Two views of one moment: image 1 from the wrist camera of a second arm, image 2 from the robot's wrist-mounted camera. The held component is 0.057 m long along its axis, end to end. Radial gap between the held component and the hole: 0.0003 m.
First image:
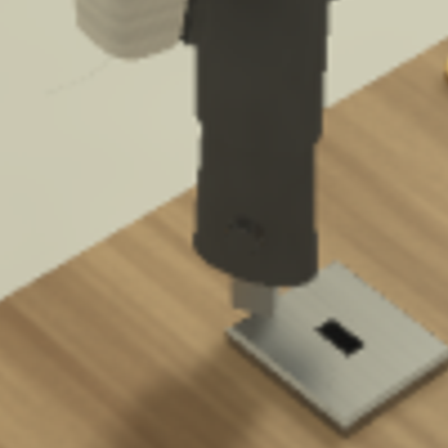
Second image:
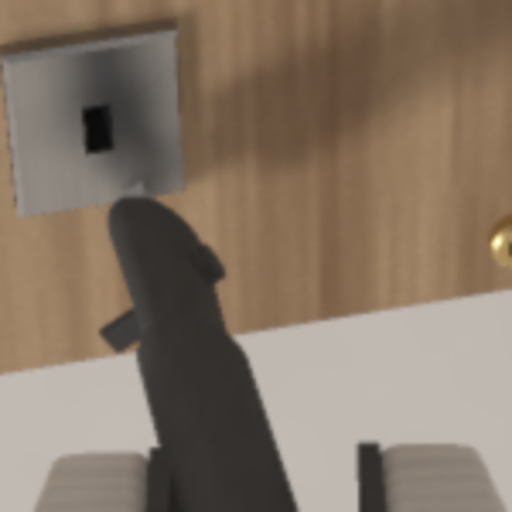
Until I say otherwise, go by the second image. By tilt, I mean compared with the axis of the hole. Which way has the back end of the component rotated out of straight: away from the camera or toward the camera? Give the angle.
Toward the camera, 5.6°

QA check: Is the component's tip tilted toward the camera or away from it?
The tip is tilted 5.6° away from the camera.

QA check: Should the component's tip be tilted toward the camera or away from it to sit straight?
The tip should be tilted 5.6° toward the camera.

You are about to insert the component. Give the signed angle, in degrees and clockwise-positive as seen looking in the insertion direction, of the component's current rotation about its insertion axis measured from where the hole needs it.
-31.2°

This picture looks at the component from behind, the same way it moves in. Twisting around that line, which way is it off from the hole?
Counterclockwise.

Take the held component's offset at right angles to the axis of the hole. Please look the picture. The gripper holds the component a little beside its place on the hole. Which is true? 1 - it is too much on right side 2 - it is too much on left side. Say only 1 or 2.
1

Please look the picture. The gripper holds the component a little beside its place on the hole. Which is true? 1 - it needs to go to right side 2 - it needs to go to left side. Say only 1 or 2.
2

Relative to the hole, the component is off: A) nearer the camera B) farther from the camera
B

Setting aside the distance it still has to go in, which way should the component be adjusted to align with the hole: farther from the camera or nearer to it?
Nearer
